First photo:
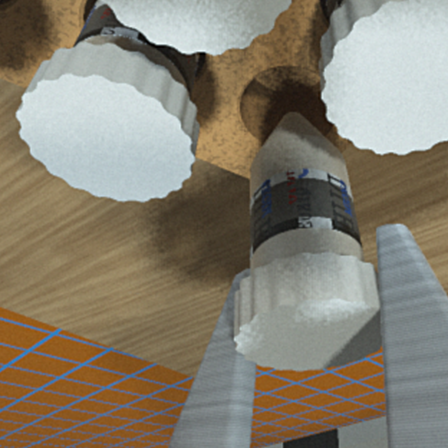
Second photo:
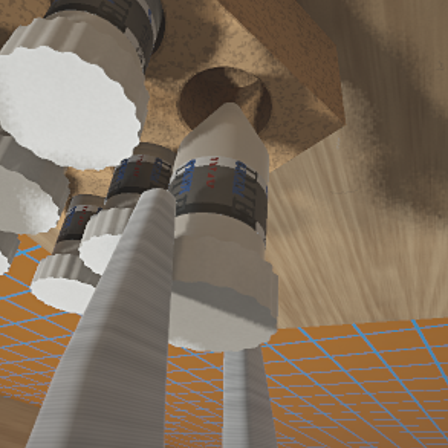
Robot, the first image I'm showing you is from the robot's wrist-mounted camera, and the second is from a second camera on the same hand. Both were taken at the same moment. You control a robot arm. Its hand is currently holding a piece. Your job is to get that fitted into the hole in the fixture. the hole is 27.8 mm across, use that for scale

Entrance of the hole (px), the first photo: (289, 113)
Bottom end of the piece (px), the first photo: (293, 120)
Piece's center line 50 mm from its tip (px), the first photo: (307, 263)
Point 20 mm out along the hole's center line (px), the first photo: (290, 162)
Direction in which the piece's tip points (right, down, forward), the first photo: [-0.10, -0.79, 0.60]
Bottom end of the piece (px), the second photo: (230, 111)
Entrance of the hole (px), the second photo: (224, 110)
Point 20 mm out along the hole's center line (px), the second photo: (219, 158)
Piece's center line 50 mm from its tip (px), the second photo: (210, 247)
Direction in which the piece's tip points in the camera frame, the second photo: [0.12, -0.79, 0.60]
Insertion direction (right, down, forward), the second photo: [0.10, -0.82, 0.57]
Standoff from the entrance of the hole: 1.2 mm
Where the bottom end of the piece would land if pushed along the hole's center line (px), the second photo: (230, 108)
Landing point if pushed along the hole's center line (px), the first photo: (293, 118)

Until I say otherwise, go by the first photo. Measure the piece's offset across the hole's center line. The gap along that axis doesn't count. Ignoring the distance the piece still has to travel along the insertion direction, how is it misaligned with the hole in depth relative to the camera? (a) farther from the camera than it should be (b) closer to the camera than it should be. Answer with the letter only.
a

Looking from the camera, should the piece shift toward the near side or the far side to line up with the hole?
Near side

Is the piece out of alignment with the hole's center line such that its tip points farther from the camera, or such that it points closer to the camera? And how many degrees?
Farther, 2 degrees

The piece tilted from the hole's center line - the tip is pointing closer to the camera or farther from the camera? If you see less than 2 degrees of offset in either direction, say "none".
none

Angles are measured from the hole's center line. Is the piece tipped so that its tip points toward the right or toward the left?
Its tip points toward the left.

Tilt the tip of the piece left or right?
Right
